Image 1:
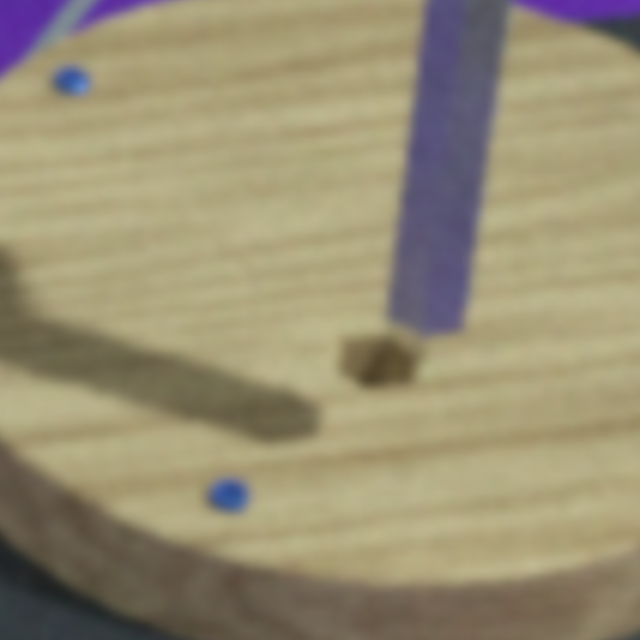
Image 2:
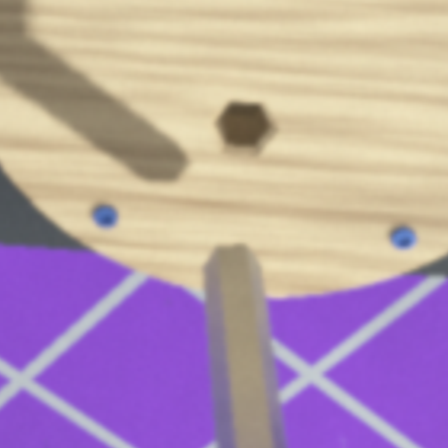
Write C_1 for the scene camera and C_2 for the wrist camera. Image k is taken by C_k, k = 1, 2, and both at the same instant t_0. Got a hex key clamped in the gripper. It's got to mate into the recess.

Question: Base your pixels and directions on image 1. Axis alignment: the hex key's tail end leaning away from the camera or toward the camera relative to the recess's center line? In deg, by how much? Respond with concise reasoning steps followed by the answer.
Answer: If it were straight, the hex key would be seen about 49° from end-on
It's seen about 54° from end-on
Its tail end leans 54 - 49 = 5° away from the camera, so its tip points toward the camera
=> Away, 5°
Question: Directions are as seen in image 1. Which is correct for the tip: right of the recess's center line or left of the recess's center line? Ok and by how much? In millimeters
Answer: Right, 4.7 mm
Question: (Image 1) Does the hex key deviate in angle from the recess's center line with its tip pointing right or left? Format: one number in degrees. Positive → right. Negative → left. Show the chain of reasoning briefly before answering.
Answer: Tip at [426, 316]
30 mm back along its center line: [459, 72]
If it were straight, that would be at [455, 88]
The difference has a component of 2.1 px right
At about 10.38 px/mm, that's 2.1 / 10.38 = 0.2 mm
Its tail end leans asin(0.2 / 30) = 0° that way
=> 0
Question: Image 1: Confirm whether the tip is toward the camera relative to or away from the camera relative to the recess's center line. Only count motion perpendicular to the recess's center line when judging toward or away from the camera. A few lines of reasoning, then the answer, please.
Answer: Image 1: tip at [426, 316], recess at [375, 355]
Image 2: tip at [231, 264], recess at [242, 127]
Let g be the gap along the axis, d the offset away from image 1's camera, and s the offset to the right in image 1
s ≈ 4.7 mm
In image 1 it looks 4.6 mm out along the axis: 0.75 g + 0.66 d - 0.01 s = 4.6
In image 2 it looks 21.4 mm out along the axis: 0.51 g - 0.75 d + 0.41 s = 21.4
Solving: g = 18.2 mm, d = -13.6 mm
=> Toward
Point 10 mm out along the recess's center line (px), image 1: [383, 286]
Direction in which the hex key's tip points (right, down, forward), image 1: [-0.01, 0.82, 0.58]
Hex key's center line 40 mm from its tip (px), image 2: [248, 419]
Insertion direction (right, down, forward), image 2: [0.04, -0.62, 0.78]
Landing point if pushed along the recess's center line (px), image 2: [230, 200]
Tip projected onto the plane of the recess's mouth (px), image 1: [409, 443]
